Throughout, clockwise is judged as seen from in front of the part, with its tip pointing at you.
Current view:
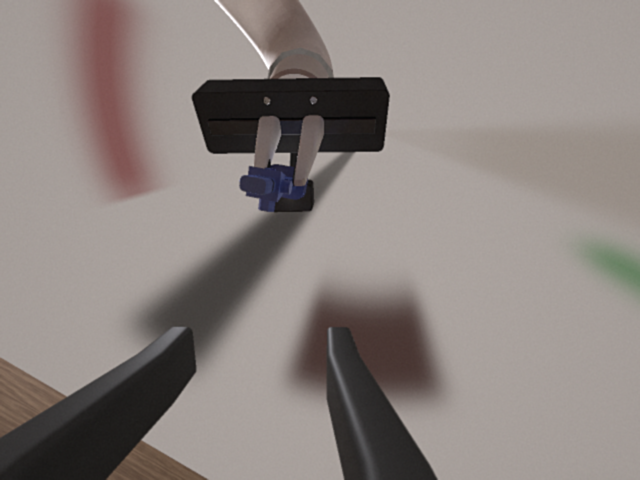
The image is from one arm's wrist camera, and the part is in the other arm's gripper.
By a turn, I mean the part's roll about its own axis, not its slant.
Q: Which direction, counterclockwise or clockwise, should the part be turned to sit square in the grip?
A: Counterclockwise
